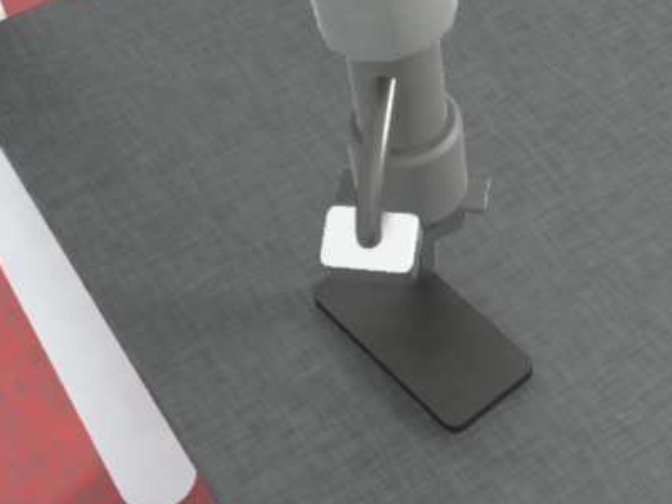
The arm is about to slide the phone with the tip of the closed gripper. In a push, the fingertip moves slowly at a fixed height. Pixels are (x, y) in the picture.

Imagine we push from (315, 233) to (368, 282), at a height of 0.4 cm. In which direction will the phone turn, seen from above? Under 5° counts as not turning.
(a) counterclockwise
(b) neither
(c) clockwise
b
